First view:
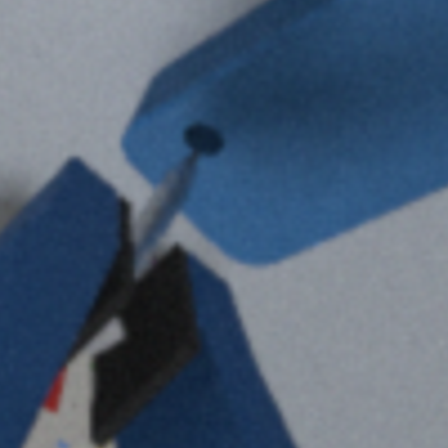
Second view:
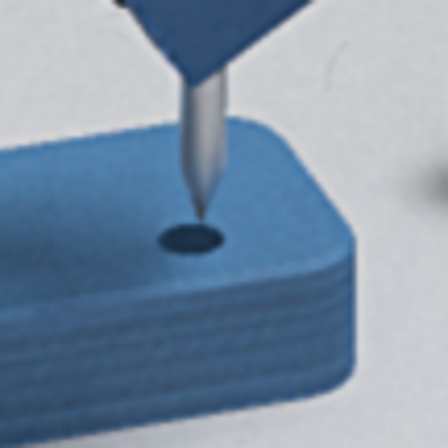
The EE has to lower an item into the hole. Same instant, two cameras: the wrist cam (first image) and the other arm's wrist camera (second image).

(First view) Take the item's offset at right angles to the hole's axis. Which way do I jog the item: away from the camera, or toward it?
toward
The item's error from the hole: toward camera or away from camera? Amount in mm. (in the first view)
Away from camera, 1.3 mm.
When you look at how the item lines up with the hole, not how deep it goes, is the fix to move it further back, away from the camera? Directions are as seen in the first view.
No
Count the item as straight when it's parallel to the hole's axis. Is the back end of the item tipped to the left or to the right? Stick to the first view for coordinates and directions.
left
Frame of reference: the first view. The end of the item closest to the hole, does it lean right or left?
It leans right.
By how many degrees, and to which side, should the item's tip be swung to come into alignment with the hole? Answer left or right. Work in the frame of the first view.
7 degrees, left
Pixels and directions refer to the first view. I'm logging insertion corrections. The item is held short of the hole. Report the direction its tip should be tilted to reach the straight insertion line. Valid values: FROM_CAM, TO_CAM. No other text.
TO_CAM
